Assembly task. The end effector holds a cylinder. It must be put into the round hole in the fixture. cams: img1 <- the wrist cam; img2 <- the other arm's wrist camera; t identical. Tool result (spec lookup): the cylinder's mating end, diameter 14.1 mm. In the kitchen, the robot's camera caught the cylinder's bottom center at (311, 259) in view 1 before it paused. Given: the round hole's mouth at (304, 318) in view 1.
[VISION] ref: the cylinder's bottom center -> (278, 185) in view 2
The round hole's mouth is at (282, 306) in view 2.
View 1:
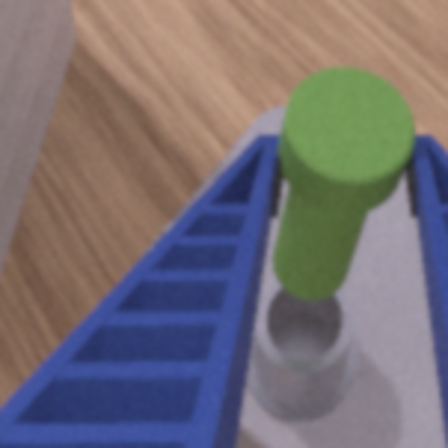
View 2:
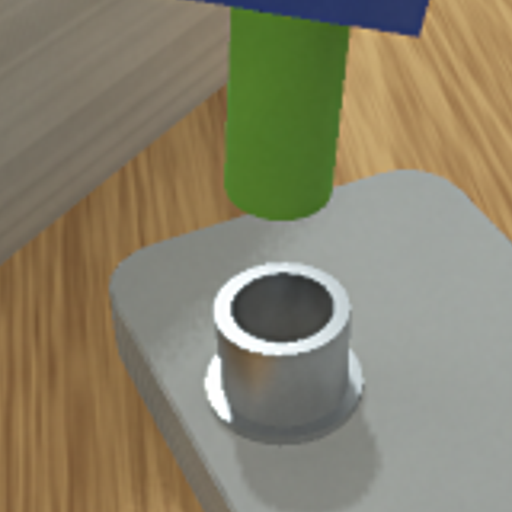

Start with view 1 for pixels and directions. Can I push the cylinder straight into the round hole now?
No. Tilt the cylinder's back end 5.4° left, pivoting on its bottom. Then push it straight in.
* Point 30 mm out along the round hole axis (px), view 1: (313, 233)
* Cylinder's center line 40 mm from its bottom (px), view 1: (350, 123)
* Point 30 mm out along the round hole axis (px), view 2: (276, 130)
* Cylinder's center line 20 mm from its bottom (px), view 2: (288, 56)
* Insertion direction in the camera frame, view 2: [0.00, 0.77, 0.63]
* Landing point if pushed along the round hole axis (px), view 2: (282, 307)
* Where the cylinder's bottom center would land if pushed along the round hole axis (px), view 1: (304, 318)
